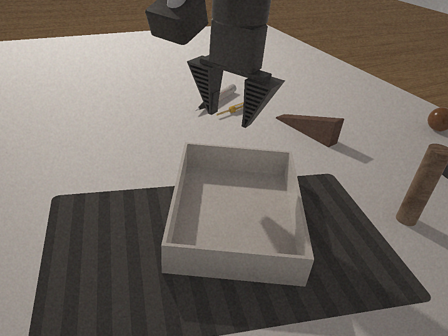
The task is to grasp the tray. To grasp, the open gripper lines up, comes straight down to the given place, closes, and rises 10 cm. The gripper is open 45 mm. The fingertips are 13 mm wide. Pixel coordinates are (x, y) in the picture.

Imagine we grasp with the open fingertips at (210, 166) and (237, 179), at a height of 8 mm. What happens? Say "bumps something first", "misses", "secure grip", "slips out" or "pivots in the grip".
bumps something first
